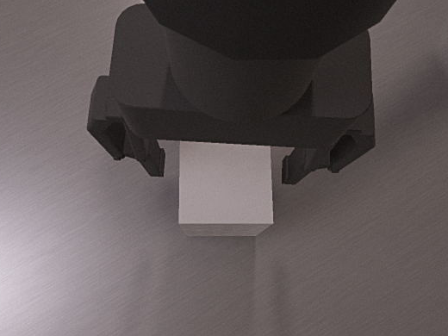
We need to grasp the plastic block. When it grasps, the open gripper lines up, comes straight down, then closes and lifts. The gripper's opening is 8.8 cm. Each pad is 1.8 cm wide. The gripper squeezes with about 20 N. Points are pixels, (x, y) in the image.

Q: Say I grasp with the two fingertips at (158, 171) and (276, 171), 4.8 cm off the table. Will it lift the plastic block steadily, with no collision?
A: Yes.
